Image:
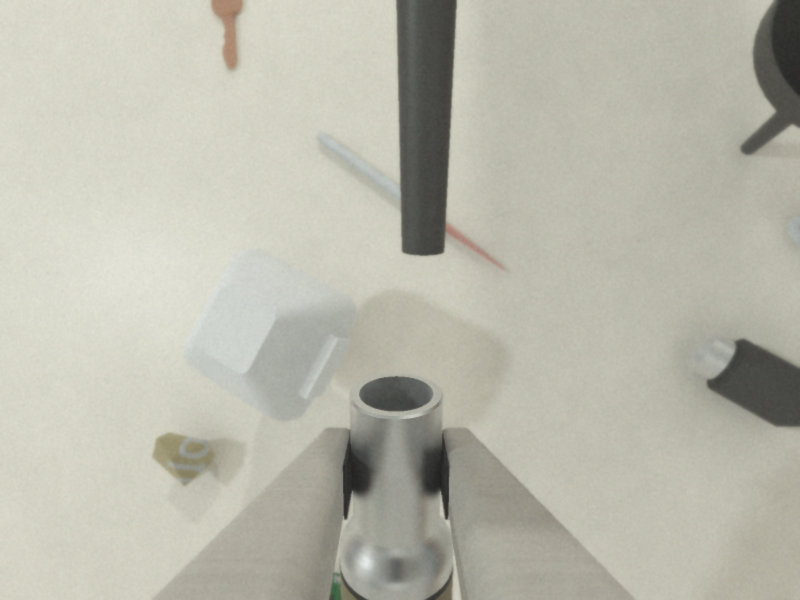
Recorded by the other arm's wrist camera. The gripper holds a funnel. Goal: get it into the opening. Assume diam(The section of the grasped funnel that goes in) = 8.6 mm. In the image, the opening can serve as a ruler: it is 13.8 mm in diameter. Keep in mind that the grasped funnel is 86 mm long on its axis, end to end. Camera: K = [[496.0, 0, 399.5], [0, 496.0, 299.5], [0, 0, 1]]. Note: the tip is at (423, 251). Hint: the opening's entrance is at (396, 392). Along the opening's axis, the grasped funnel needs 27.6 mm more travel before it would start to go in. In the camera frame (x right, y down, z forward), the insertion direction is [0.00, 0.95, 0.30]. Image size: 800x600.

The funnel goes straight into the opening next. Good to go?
No. Shift the funnel 4.5 mm left and 4.7 mm to the far side. Then push it straight in.
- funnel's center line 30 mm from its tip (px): (425, 42)
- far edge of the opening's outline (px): (397, 376)
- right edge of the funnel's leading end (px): (444, 251)
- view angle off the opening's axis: 62°
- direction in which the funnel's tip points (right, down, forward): [0.00, 0.95, 0.30]
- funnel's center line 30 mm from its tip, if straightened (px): (425, 42)
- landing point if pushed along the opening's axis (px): (420, 405)
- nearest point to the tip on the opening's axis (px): (395, 245)
